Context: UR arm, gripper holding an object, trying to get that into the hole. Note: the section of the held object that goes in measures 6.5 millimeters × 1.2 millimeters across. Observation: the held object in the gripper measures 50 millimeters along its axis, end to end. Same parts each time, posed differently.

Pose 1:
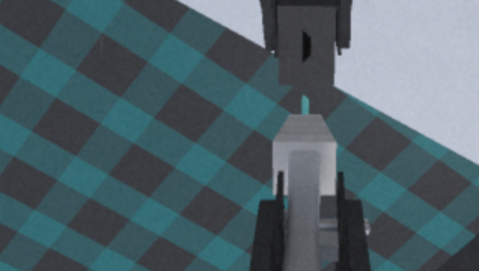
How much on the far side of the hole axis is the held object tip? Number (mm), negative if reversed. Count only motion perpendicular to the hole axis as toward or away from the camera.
0.0
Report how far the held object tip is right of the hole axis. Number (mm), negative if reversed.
0.0
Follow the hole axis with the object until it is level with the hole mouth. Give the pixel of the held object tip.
[306, 46]
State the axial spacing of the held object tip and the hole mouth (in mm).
27.9 mm

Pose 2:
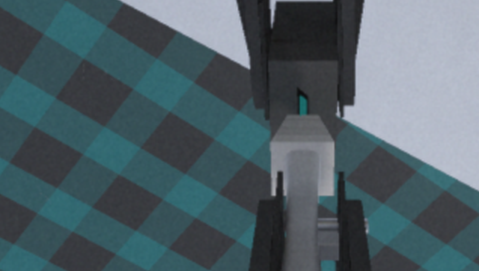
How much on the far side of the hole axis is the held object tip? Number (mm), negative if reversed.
-0.1
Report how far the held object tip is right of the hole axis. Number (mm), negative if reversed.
0.0
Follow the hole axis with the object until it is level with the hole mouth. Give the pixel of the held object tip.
[303, 106]
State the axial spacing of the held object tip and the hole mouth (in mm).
0.8 mm

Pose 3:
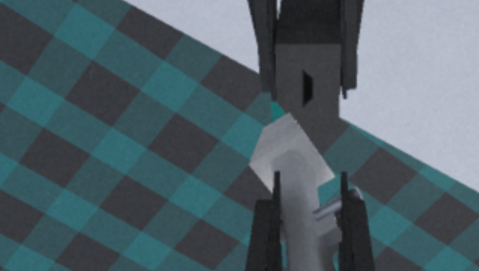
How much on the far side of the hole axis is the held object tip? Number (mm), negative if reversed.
+0.7
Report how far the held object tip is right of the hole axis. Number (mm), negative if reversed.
-5.2
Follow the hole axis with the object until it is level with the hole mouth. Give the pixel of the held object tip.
[283, 90]
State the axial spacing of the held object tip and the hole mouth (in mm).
9.1 mm

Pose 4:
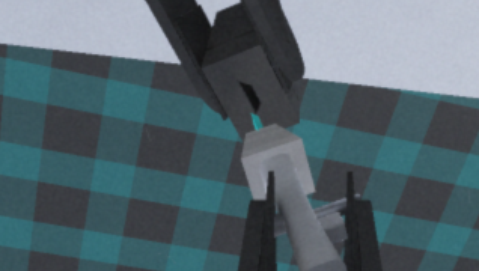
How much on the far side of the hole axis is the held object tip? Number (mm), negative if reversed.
+0.5
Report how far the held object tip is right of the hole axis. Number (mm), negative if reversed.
+1.8
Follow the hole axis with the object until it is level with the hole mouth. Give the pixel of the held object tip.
[259, 99]
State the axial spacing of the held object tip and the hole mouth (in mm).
10.7 mm

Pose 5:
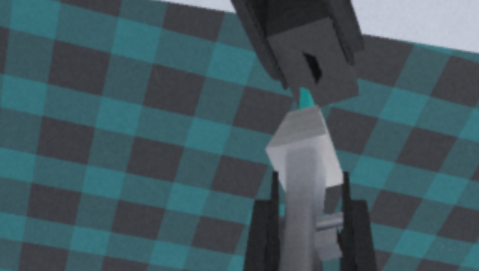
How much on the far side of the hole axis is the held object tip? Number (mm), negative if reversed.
+0.4
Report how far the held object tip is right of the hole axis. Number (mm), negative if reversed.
-1.5
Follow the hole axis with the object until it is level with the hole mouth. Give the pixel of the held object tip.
[307, 69]
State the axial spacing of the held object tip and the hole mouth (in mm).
10.6 mm

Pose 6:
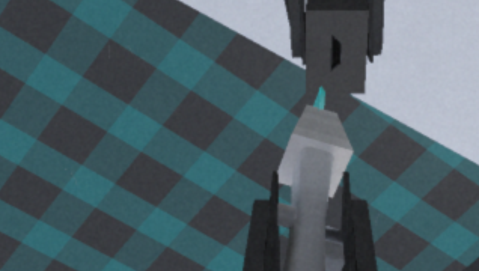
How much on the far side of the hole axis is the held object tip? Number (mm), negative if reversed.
+0.4
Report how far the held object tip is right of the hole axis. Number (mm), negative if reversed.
-4.0
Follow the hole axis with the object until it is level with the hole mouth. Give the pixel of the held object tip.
[318, 55]
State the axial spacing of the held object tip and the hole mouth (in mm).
19.3 mm

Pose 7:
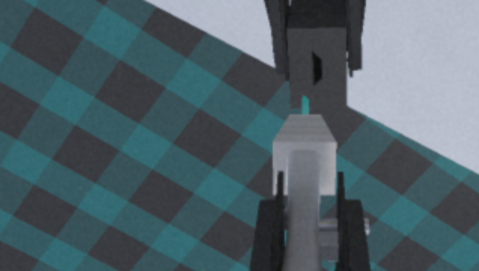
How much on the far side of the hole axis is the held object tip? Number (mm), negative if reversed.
-2.7
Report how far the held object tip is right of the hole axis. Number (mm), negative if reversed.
-2.2
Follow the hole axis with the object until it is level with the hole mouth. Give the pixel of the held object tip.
[308, 58]
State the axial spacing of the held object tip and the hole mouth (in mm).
23.7 mm

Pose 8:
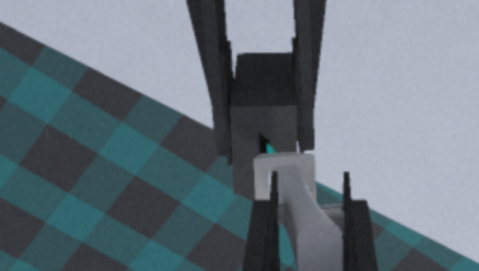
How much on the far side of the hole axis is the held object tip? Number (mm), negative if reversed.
+0.7
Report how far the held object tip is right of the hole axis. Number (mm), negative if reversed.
+1.2
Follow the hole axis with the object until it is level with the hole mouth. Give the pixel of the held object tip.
[270, 154]
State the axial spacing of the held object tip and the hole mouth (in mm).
1.7 mm
